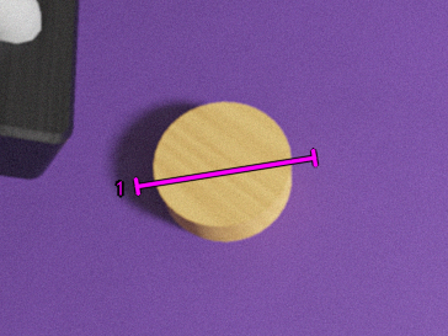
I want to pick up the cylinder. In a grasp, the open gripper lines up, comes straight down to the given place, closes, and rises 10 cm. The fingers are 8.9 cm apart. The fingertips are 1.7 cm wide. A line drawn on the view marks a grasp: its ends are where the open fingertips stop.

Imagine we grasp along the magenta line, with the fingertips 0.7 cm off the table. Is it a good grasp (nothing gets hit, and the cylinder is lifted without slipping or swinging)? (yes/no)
yes
